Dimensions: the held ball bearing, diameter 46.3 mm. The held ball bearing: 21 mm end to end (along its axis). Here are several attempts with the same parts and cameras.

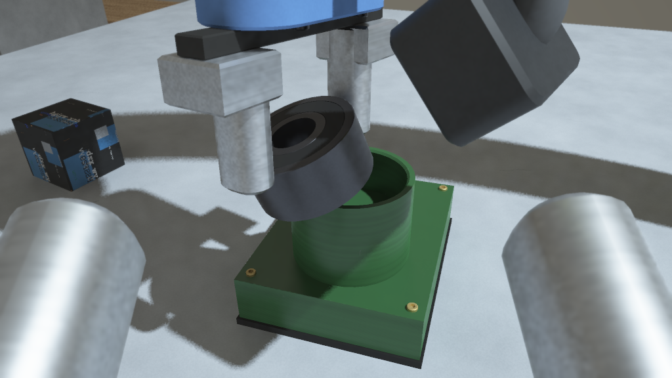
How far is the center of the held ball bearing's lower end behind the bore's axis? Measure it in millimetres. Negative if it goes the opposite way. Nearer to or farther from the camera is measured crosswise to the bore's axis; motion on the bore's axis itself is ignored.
-17.4

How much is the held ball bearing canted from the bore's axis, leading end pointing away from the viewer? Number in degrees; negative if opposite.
7.2

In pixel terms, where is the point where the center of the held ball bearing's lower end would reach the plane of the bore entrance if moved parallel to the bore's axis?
[316, 196]

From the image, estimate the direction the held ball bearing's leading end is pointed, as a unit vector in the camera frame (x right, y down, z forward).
[0.35, 0.73, 0.59]

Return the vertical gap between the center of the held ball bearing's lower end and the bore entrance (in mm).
8.5

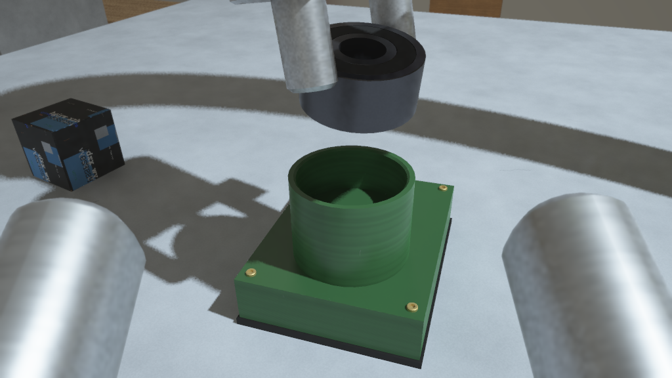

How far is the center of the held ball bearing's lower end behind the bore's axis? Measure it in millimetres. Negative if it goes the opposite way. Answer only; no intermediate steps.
3.9

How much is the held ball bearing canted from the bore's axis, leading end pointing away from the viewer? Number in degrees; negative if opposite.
10.4

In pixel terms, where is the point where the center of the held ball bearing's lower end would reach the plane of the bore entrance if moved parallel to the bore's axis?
[357, 169]

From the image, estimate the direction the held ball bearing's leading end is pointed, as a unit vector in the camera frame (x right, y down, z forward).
[-0.05, 0.74, 0.67]

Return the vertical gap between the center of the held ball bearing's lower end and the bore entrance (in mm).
31.5

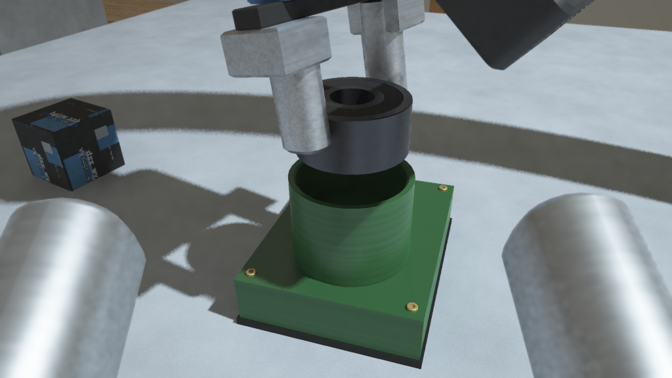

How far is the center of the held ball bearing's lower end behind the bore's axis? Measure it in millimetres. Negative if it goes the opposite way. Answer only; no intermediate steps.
-0.1

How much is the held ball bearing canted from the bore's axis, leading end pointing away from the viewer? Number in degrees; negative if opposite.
0.0

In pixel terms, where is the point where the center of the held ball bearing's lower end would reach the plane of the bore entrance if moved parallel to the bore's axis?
[351, 173]

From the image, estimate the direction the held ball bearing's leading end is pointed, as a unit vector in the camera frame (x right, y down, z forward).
[0.01, 0.85, 0.52]

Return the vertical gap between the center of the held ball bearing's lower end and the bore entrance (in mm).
12.7

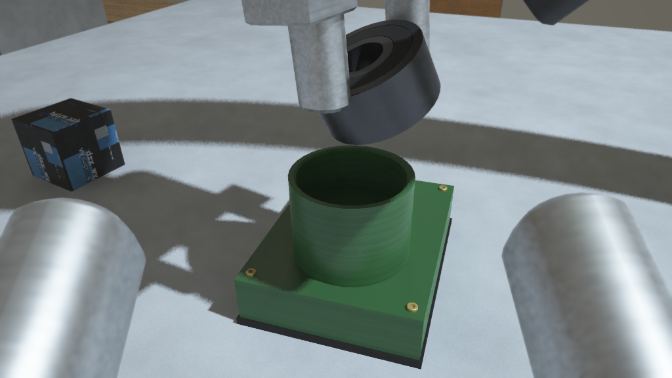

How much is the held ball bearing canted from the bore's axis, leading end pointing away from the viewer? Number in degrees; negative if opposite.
13.0

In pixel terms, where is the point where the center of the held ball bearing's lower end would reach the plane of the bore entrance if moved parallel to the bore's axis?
[379, 174]

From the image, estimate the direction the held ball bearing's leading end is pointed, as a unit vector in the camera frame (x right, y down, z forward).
[0.42, 0.67, 0.62]

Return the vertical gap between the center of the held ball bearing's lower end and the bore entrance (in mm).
31.5

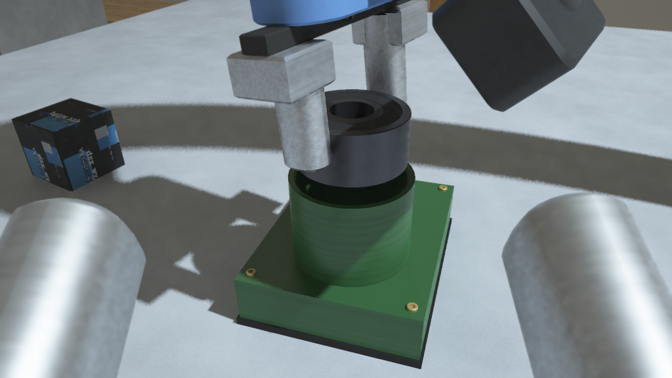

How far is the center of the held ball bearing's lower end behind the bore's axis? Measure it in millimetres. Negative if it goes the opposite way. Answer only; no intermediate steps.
0.0

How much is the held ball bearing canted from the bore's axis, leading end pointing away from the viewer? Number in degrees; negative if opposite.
0.0

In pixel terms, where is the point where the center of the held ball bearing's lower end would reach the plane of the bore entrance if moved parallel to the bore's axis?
[351, 173]

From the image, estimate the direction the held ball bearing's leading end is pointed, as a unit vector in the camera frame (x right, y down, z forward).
[0.01, 0.85, 0.52]

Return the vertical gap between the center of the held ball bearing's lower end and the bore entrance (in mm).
7.3

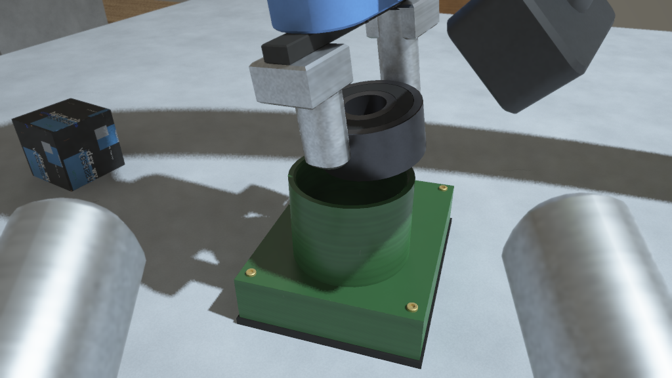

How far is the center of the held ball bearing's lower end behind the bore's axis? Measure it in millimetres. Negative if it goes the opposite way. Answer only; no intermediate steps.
9.6

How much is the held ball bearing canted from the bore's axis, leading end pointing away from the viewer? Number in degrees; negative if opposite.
4.9

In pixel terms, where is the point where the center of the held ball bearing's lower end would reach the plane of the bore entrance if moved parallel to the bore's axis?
[371, 163]

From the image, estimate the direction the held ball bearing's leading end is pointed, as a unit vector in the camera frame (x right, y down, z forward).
[0.17, 0.80, 0.58]

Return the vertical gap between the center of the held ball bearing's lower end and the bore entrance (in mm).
6.6

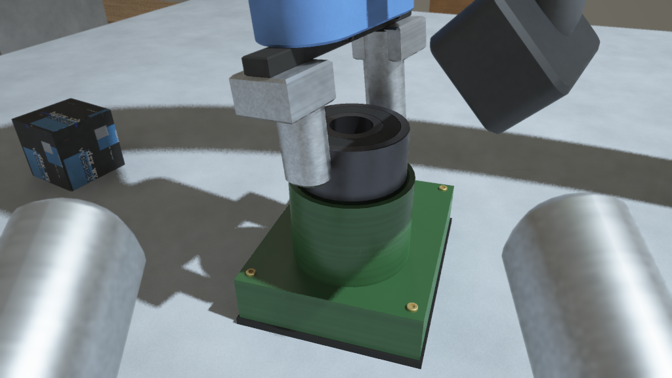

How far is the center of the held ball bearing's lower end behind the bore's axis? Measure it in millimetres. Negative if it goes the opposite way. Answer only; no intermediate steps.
0.0

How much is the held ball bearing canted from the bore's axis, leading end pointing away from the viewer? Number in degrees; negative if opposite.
-0.2

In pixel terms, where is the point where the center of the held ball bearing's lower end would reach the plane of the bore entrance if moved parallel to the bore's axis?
[351, 173]

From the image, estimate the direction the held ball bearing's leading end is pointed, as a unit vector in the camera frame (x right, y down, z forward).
[0.01, 0.85, 0.52]

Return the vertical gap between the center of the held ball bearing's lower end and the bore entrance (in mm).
0.9

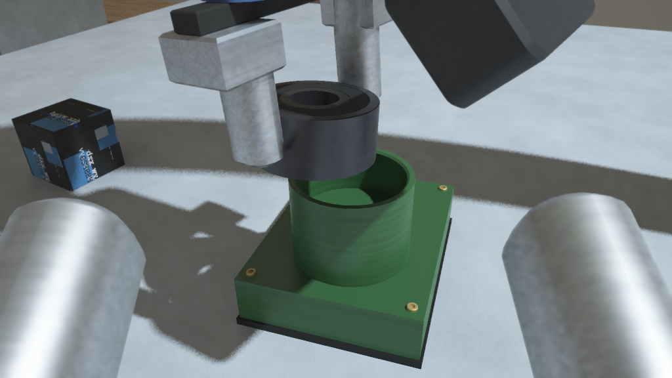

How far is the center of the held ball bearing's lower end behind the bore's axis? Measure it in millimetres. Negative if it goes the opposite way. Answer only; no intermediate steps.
-15.3

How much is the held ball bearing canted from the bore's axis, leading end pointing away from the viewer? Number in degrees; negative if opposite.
-3.9

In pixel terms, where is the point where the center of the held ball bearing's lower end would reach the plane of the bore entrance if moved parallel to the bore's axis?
[315, 193]

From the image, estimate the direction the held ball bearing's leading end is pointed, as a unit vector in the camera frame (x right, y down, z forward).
[-0.03, 0.89, 0.46]

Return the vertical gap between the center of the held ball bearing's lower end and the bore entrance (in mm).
17.7
